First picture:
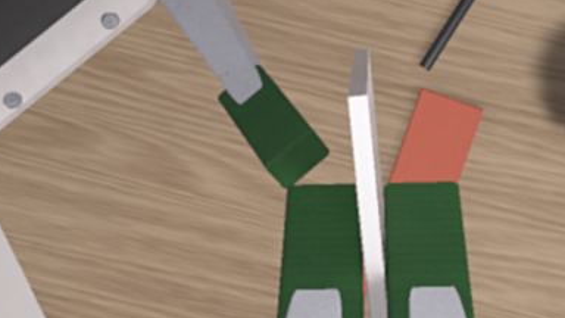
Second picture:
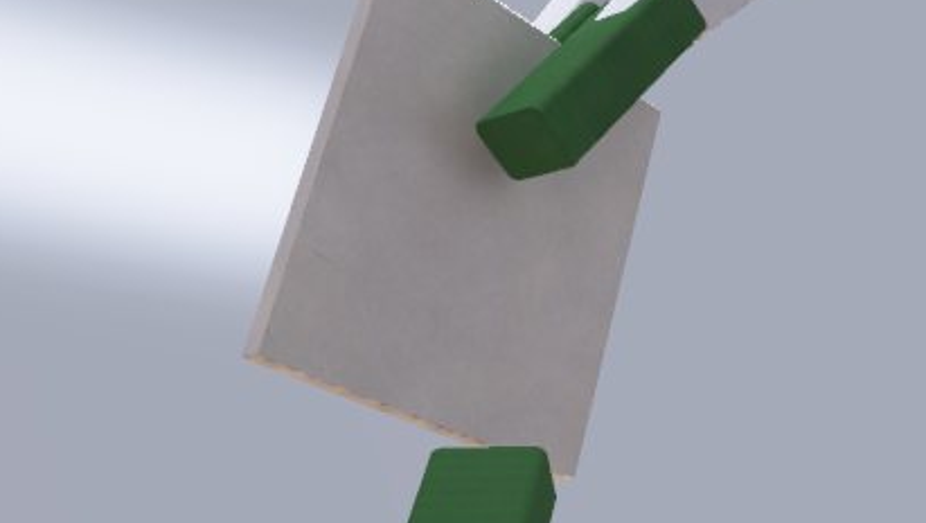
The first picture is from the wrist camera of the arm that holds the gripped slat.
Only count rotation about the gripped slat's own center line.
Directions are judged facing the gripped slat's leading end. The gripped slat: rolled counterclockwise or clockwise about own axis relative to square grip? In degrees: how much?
clockwise, 4°
